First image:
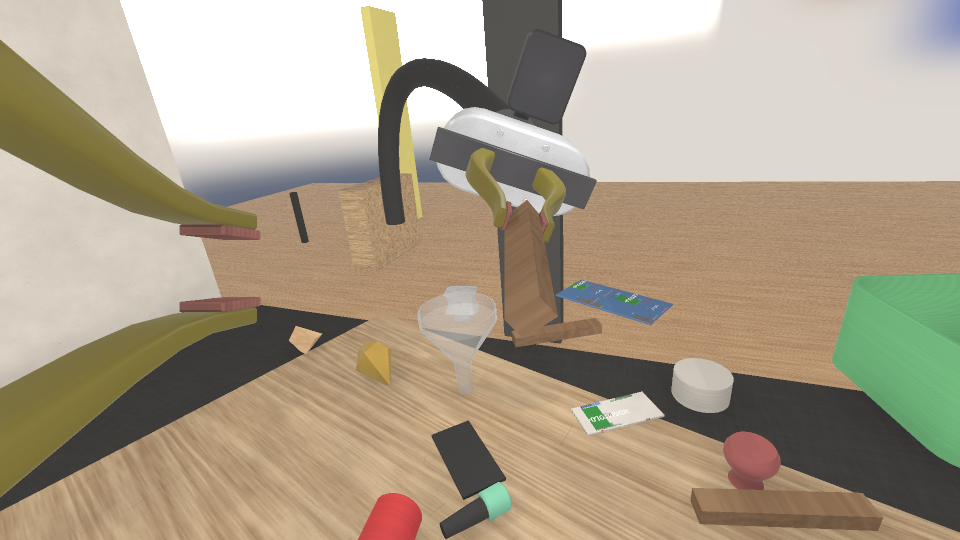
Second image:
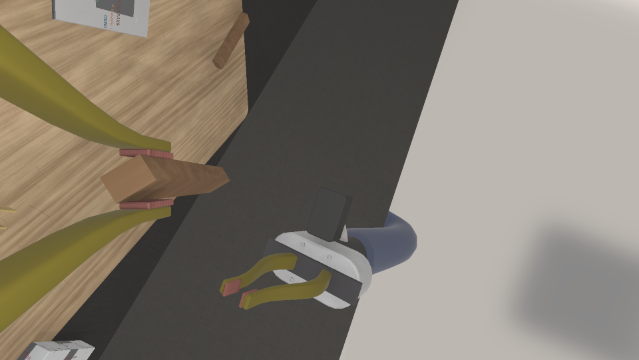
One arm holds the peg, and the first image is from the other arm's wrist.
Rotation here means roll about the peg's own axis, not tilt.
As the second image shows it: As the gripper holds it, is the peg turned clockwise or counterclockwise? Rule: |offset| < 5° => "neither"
counterclockwise

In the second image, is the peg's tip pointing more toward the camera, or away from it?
away

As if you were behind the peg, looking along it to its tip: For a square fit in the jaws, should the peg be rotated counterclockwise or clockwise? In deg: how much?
clockwise, 31°
